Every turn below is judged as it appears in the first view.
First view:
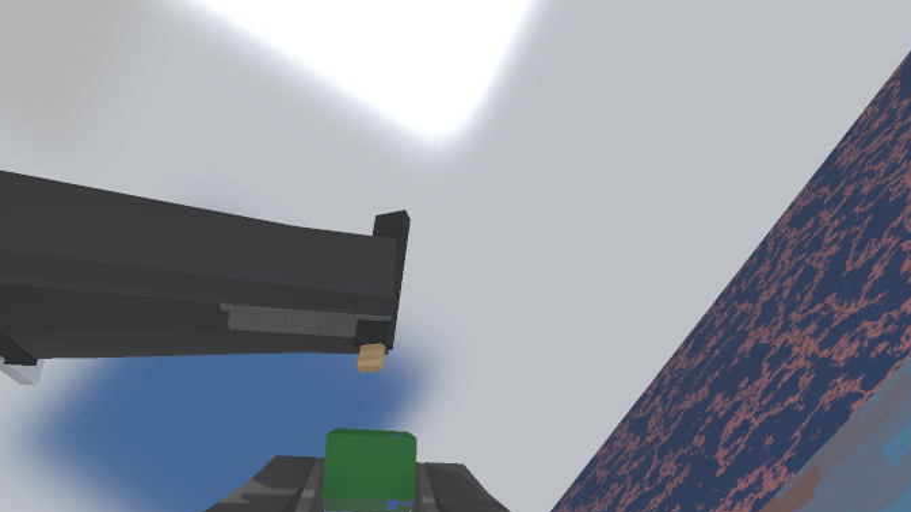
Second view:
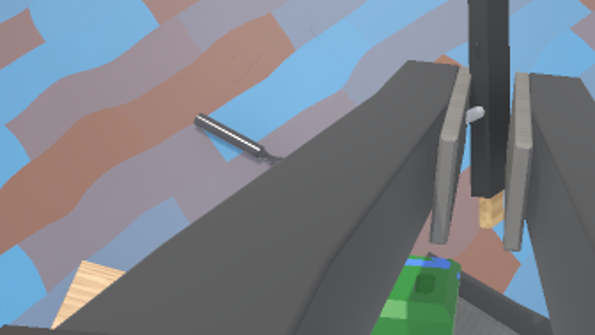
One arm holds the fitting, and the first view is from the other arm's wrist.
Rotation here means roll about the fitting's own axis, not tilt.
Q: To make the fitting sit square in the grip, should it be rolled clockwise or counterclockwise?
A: clockwise
